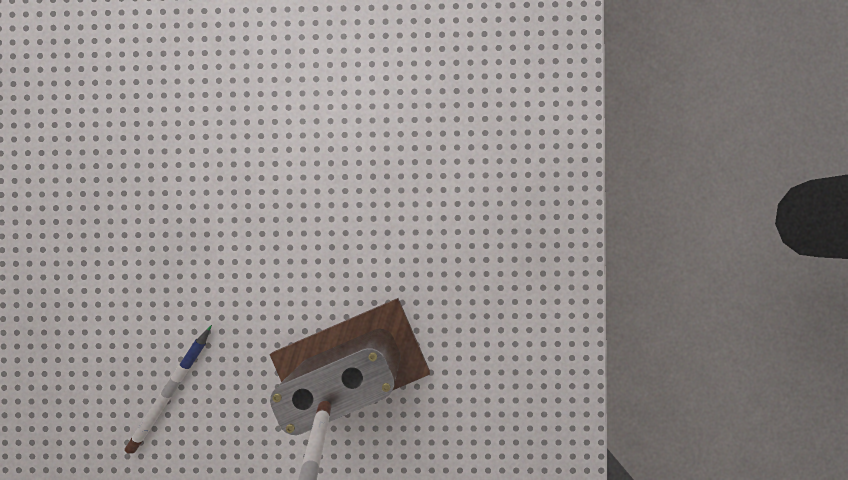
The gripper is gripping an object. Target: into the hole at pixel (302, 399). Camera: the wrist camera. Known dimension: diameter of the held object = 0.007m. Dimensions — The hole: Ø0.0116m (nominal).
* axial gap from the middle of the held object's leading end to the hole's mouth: 2 mm
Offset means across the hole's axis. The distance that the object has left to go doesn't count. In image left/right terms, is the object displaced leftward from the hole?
No
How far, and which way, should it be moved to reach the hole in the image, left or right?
12 mm left
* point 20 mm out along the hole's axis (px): (288, 417)
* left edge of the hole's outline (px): (292, 399)
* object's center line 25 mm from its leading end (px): (317, 436)
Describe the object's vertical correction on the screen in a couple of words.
Move it up
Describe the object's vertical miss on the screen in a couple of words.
Too far down
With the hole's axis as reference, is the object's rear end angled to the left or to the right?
right
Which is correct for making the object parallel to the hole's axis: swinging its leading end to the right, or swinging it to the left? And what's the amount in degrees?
right, 9°
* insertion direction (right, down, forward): [0.02, 0.00, 1.00]
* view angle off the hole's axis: 30°
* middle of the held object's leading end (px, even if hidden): (324, 406)
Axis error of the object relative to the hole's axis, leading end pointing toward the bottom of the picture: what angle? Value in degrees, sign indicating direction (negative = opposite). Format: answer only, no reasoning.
-6
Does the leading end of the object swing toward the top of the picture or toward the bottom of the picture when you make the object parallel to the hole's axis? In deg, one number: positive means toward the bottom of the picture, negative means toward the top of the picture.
6
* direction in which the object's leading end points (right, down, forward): [-0.14, -0.11, 0.98]
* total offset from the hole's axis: 13 mm
